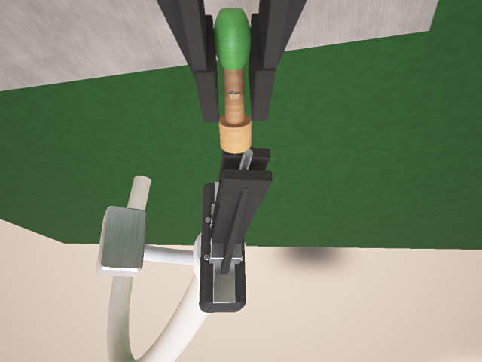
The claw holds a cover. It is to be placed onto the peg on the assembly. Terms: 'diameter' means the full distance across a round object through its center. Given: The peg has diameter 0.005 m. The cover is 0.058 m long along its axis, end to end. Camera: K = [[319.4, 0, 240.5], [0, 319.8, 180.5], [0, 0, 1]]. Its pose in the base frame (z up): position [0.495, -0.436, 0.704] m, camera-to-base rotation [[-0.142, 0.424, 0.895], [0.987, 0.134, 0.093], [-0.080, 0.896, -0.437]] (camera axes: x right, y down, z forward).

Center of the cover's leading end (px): (235, 145)
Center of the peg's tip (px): (248, 153)
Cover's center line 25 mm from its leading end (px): (234, 95)
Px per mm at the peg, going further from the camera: 1.7
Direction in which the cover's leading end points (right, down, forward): [0.02, 0.78, 0.63]
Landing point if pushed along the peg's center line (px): (233, 153)
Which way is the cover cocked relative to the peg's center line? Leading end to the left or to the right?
Right
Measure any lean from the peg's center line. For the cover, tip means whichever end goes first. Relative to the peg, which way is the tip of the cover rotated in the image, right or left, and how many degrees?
Right, 13 degrees
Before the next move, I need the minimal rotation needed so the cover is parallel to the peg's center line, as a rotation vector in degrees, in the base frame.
[1, 22, -11]
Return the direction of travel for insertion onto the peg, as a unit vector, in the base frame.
[1.00, 0.00, 0.05]
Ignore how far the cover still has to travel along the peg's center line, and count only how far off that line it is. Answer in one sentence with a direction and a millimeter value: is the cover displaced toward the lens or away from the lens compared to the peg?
It is displaced 2.7 mm toward the lens.
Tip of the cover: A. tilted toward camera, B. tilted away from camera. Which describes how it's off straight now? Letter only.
A
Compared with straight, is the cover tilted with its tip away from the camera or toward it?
It's tilted with its tip toward the camera.
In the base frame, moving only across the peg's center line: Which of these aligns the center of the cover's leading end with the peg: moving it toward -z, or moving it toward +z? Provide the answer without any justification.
-z
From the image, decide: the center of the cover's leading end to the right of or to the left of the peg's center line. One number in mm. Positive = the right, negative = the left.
-6.9
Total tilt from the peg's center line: 25°
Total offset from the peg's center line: 7.4 mm
